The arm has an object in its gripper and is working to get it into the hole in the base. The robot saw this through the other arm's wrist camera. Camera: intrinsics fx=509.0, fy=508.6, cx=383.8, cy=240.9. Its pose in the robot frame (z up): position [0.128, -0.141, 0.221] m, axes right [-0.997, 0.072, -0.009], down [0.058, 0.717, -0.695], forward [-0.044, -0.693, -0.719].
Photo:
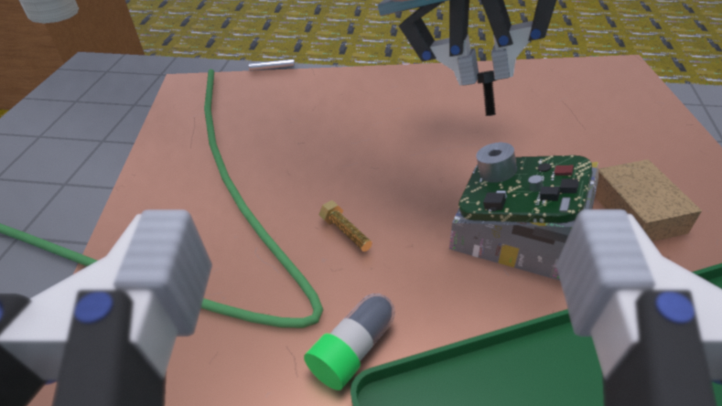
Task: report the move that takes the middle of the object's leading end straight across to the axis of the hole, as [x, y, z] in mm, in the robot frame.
[1.1, -0.6, -0.4]
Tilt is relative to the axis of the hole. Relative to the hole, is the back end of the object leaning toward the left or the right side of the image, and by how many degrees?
Toward the right side, 5 degrees
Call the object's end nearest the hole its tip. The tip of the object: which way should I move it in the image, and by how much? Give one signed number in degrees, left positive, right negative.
-5°
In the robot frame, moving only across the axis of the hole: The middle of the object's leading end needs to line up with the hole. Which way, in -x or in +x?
+x
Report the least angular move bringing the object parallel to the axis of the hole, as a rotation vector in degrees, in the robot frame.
[-17, 7, 6]
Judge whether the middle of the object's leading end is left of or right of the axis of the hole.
Right
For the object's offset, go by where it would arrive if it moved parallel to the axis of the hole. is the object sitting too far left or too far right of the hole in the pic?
too far right
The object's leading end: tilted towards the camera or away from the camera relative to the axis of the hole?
Towards
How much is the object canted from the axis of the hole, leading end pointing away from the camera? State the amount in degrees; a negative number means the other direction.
-18
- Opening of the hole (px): (494, 152)
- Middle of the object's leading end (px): (490, 115)
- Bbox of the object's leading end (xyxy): [485, 114, 496, 116]
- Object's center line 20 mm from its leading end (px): (487, 77)
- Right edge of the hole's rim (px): (501, 151)
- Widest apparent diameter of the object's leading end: 11 px
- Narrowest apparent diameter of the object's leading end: 2 px
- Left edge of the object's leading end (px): (485, 116)
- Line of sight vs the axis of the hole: 59°
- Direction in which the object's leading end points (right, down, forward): [0.17, 0.92, 0.36]
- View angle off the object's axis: 81°
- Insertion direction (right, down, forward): [0.28, 0.74, 0.61]
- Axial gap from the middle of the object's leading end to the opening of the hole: 24 mm
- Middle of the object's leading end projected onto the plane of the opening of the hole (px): (497, 152)
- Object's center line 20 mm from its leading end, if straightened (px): (484, 80)
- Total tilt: 19°
